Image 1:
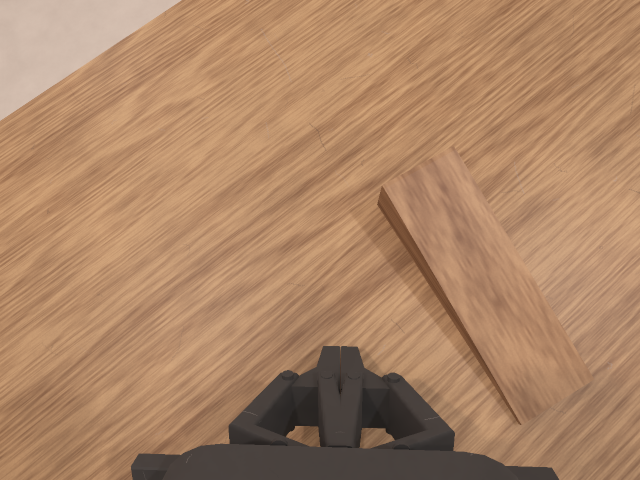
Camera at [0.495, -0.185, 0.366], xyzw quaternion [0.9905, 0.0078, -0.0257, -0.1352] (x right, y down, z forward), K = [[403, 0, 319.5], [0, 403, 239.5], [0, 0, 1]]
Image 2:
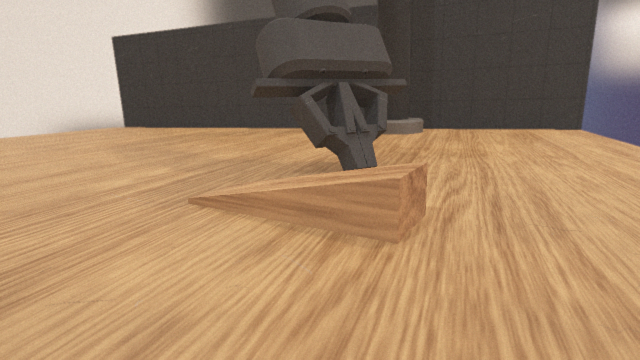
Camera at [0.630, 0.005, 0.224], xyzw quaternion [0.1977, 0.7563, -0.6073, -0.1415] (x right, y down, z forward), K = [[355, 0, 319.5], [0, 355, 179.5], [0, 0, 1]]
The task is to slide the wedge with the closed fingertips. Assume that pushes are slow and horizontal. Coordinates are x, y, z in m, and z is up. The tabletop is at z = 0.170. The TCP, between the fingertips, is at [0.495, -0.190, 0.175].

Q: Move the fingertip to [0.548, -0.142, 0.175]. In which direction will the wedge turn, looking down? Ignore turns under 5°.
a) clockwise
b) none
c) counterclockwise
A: b

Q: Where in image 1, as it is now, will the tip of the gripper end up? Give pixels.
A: [453, 260]

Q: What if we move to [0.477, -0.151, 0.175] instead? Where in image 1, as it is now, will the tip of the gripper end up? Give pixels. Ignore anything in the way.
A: [303, 277]

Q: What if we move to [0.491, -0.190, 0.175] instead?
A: [332, 363]

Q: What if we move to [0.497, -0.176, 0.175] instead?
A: [345, 332]
